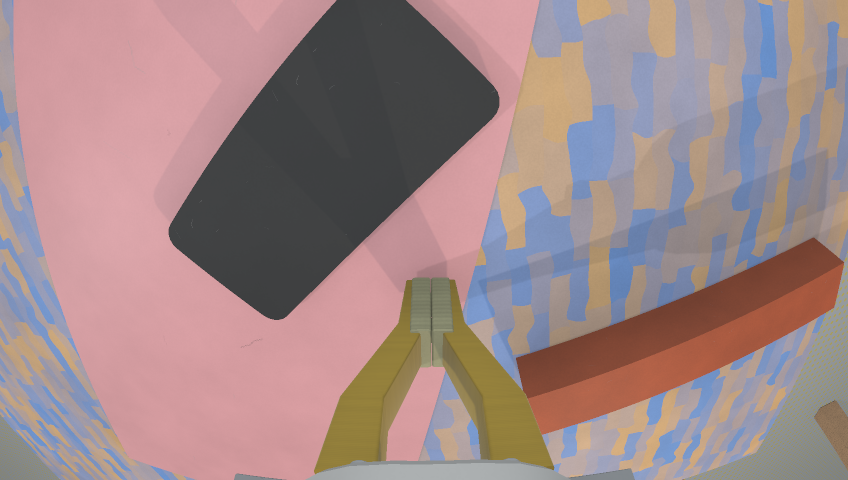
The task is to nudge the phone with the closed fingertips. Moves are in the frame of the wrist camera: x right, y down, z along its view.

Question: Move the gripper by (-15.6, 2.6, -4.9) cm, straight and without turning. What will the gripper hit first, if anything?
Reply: Nothing
